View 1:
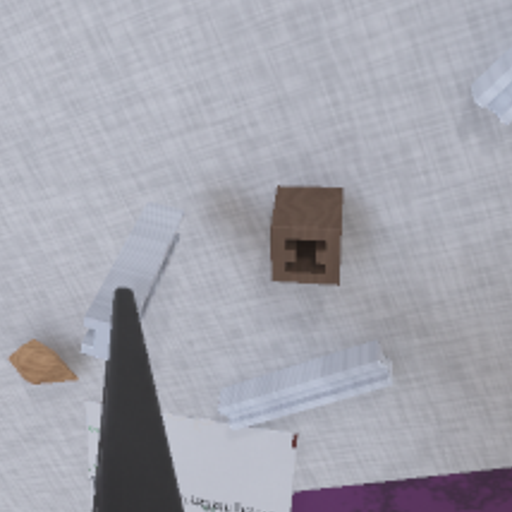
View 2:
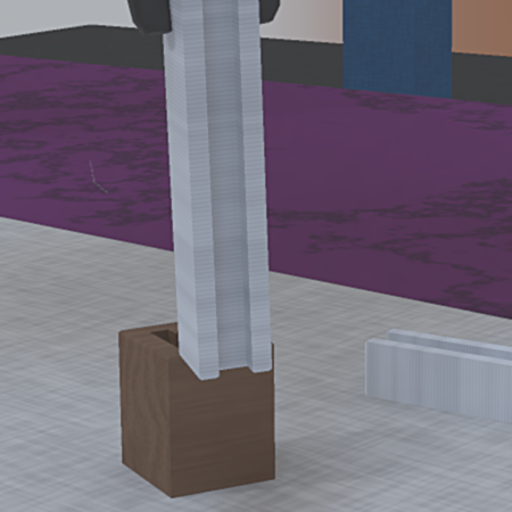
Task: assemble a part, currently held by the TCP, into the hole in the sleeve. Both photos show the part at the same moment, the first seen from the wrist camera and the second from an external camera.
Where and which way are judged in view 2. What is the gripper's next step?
Tilt the part's back end 4° away from the camera, pivoting on its leading end. Twist it 11° counterclockwise, as seen from its back end. Shift the part 4 mm left and 37 mm away from the camera. Then slide it straight in.

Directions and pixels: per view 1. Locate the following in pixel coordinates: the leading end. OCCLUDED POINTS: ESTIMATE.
(163, 221)

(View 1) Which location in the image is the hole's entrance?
(305, 256)

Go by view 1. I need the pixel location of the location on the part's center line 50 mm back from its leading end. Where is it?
(109, 331)

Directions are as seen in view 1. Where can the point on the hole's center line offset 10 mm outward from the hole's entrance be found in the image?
(303, 278)

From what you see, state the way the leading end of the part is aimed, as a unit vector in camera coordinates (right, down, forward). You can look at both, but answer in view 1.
[0.34, -0.46, 0.82]

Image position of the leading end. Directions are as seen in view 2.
(225, 363)

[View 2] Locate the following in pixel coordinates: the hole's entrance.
(194, 335)

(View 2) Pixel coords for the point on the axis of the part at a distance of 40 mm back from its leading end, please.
(211, 65)

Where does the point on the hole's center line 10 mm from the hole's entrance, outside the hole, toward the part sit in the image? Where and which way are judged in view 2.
(193, 271)

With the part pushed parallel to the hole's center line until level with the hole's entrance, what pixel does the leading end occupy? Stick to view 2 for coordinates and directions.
(225, 412)

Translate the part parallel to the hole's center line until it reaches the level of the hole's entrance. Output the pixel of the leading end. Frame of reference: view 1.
(168, 207)

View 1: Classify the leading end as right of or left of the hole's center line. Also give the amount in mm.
Left, 37 mm
